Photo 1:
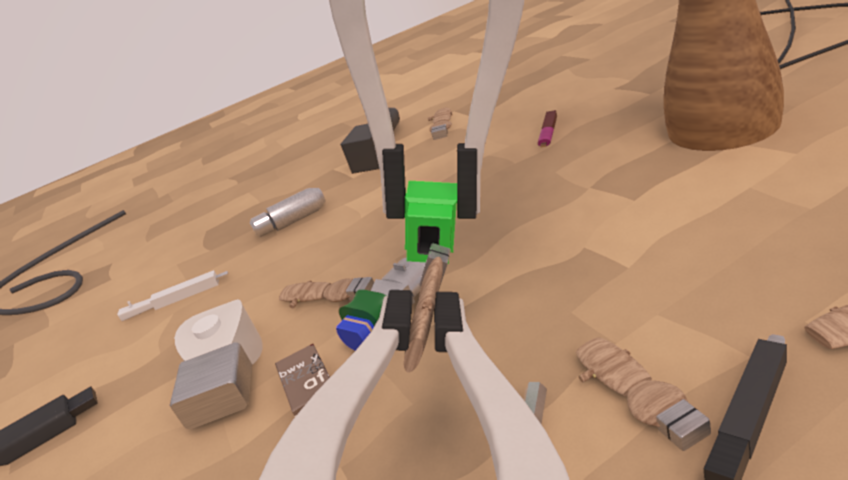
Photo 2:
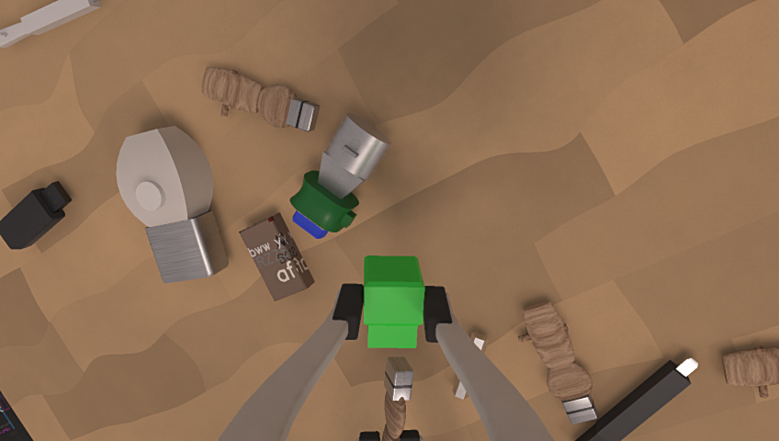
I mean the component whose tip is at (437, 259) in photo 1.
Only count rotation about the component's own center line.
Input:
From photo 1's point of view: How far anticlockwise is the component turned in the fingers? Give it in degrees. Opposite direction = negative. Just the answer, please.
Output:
-13
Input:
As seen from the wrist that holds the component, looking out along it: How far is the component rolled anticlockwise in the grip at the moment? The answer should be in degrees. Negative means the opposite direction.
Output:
-13
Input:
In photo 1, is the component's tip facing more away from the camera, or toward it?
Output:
Away
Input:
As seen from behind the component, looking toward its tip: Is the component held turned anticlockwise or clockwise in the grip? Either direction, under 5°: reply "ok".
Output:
Clockwise
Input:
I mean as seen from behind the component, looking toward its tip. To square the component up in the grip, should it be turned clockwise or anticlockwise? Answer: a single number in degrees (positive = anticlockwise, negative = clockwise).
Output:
13
